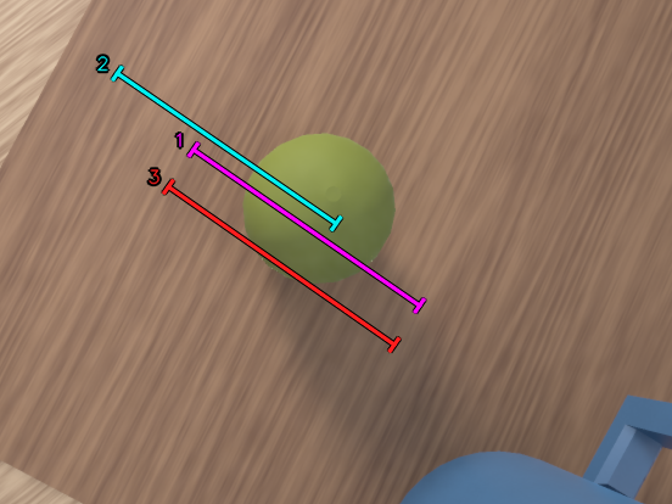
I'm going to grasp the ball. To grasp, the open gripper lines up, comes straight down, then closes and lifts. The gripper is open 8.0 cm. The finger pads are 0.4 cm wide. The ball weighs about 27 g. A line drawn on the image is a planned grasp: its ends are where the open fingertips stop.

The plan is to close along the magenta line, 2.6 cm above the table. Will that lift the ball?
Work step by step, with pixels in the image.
Open fingertips: (193, 149) and (419, 305)
Way in: clear.
The fingers overlap it by 1.7 cm from their tips.
Width at the pads: 4.1 cm
Once gripped, the pads press on it about 20° from head-on.
Weight: about 27 g
Center of mass: (316, 209), 0.7 cm horizontally from the middle of where it's gripped
The pads can hold that.
Answer: Yes
